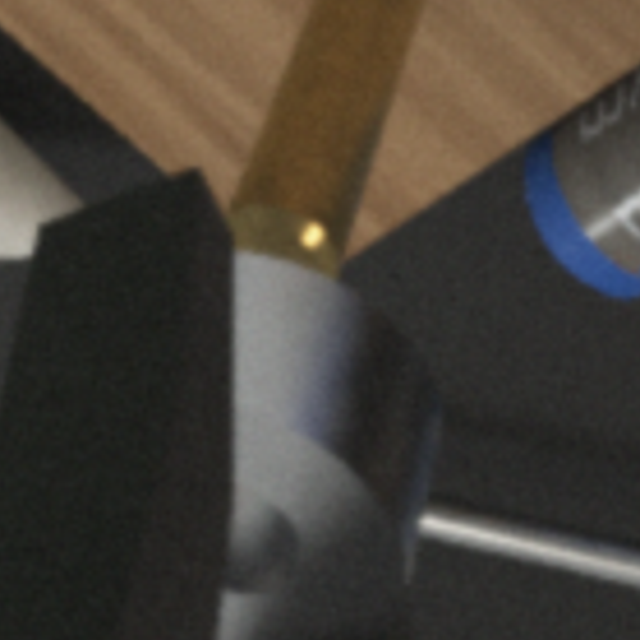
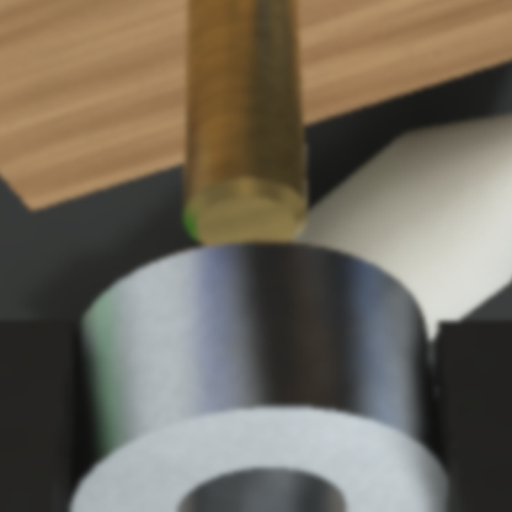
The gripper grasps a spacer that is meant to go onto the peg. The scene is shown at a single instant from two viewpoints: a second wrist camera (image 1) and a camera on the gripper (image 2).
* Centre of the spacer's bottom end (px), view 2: (250, 344)
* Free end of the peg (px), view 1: (273, 264)
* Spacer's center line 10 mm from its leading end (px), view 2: (258, 469)
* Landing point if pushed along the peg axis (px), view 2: (248, 206)
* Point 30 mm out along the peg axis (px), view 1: (160, 581)
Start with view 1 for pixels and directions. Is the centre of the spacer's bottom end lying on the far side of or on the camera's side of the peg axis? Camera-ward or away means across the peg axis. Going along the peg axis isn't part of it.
Camera's side
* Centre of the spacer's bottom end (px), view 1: (265, 382)
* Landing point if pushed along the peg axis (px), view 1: (306, 262)
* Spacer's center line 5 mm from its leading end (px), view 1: (248, 436)
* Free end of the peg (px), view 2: (246, 227)
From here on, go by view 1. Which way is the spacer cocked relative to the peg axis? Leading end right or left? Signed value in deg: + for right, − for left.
-1
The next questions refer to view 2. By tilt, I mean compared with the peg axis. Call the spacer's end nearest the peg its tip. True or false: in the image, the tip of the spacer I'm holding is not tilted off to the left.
False
